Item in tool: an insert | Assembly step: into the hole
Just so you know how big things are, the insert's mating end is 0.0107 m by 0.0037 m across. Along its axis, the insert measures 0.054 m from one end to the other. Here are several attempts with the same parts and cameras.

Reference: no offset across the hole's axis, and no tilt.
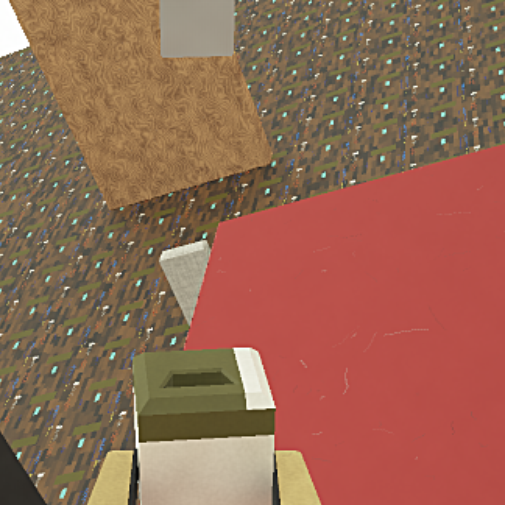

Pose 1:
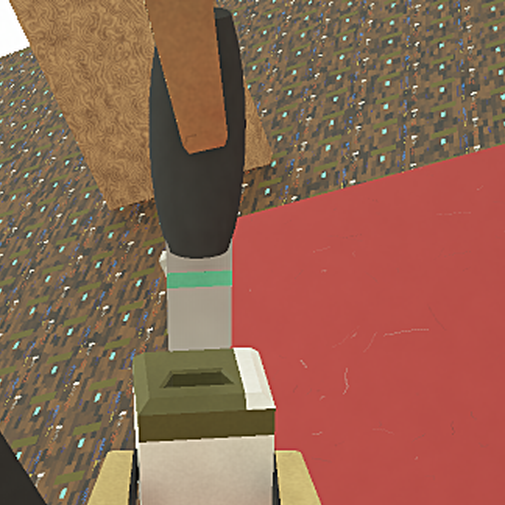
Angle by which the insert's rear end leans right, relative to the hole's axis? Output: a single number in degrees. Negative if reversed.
0

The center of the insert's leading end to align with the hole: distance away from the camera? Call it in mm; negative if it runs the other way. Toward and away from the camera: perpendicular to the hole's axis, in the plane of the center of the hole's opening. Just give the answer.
-0.3

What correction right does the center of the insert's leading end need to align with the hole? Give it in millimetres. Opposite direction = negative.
-0.1

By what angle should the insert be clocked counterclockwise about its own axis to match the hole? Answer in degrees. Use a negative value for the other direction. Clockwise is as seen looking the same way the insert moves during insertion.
0
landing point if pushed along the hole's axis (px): (198,376)
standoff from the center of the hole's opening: 6.2 mm

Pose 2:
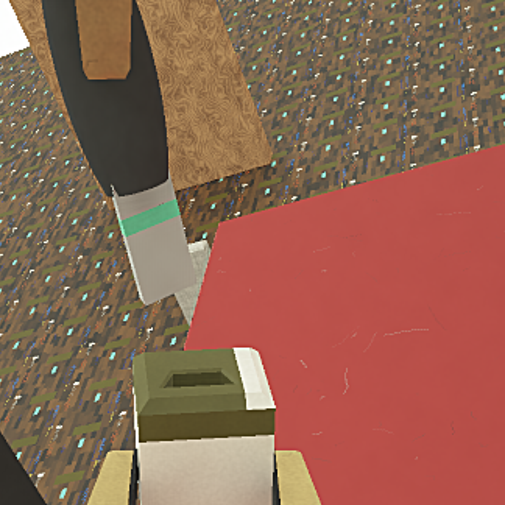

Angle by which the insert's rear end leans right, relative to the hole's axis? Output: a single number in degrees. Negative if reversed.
-13

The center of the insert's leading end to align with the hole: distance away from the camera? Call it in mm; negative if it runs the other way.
1.8

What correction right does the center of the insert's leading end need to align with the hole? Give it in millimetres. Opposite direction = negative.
5.3

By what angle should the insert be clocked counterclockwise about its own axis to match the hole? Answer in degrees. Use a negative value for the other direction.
-31
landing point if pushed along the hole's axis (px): (167,383)
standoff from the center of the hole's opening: 16.9 mm

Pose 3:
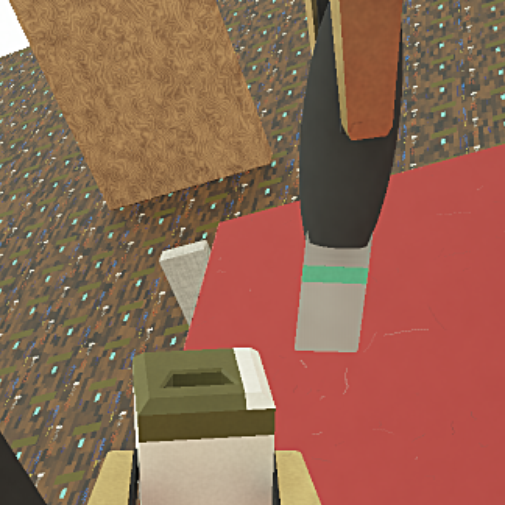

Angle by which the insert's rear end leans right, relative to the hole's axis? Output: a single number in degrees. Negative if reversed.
4

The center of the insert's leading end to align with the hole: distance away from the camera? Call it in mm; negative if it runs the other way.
3.1

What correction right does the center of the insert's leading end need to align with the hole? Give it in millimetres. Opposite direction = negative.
-21.3

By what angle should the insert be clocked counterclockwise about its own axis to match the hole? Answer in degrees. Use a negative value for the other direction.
0
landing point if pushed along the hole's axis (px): (321,389)
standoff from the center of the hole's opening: 7.9 mm
